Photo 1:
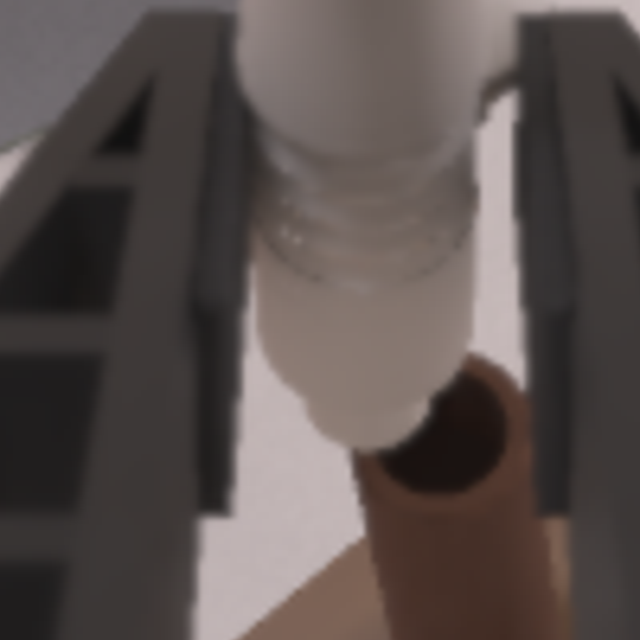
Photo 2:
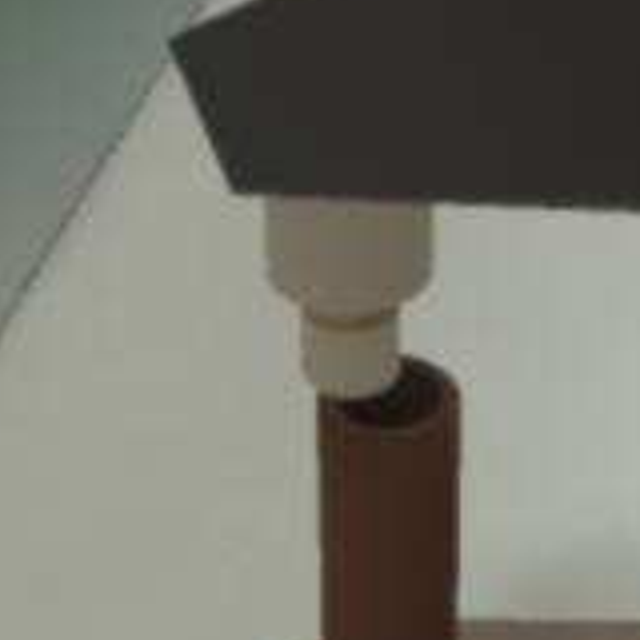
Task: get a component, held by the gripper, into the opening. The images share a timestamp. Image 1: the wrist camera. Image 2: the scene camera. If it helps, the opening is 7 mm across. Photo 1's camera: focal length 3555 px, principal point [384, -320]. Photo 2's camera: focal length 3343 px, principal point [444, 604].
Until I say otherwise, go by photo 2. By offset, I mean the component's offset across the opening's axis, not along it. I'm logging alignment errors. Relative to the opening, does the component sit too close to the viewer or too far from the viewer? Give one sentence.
It sits too close to the viewer.
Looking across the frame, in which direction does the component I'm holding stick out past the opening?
To the left.
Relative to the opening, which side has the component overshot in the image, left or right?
Left
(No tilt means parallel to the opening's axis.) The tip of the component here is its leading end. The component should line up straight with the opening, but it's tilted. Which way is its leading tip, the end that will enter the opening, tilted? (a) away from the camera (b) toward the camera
b
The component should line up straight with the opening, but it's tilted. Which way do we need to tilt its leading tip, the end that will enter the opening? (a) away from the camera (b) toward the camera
a
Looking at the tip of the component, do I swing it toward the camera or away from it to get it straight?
Away
